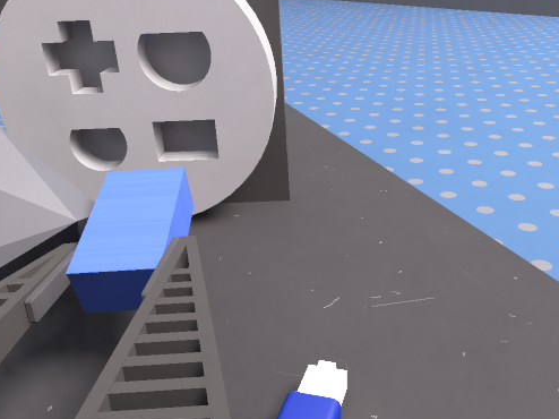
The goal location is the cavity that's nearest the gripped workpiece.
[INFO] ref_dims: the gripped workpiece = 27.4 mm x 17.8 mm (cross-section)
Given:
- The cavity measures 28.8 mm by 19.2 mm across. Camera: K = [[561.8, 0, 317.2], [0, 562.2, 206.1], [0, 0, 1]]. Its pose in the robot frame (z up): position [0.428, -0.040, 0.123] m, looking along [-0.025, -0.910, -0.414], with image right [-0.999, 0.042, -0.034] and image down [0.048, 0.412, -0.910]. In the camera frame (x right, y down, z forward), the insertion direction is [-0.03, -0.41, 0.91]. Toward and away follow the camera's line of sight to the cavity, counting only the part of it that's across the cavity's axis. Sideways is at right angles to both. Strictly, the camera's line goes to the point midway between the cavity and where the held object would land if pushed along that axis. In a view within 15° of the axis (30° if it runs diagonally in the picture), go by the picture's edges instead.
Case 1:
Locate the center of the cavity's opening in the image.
[186, 140]
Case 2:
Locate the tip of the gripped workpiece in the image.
[152, 189]
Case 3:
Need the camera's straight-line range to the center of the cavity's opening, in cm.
27.1 cm
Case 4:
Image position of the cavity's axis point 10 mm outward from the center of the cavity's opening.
[182, 147]
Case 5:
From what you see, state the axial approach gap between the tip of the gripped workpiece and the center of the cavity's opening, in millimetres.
60.9
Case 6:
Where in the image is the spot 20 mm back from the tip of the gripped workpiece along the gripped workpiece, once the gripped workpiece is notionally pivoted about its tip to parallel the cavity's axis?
[137, 212]
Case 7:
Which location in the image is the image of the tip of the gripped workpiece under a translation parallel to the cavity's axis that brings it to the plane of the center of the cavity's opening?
[183, 138]
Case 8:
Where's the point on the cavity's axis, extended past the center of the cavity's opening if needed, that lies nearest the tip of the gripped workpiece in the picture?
[155, 191]
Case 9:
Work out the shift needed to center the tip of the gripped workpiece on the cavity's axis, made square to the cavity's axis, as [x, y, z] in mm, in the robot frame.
[-1.1, 0.0, -0.9]
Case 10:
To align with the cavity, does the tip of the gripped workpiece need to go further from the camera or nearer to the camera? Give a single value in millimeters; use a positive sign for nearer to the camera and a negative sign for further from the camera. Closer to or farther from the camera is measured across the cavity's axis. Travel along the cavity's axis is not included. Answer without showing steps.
-0.1
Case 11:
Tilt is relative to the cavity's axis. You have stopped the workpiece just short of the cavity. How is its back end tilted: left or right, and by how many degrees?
Right, 9°
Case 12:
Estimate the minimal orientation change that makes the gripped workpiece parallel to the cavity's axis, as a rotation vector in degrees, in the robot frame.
[16, 0, 0]
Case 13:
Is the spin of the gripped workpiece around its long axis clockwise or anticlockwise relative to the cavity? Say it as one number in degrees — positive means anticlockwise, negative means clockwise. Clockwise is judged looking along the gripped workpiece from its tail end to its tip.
+1
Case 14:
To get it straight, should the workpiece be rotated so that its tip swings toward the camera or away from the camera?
Away from the camera
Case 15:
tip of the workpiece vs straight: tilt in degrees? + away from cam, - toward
-12°
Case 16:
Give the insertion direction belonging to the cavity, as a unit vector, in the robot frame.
[-0.01, -1.00, 0.00]
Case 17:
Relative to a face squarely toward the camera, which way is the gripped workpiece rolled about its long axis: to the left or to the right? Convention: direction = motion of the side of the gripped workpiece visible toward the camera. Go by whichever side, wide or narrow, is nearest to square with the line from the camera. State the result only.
Left
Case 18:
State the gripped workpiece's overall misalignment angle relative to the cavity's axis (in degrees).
16
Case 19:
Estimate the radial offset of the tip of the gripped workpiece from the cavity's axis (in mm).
1.4
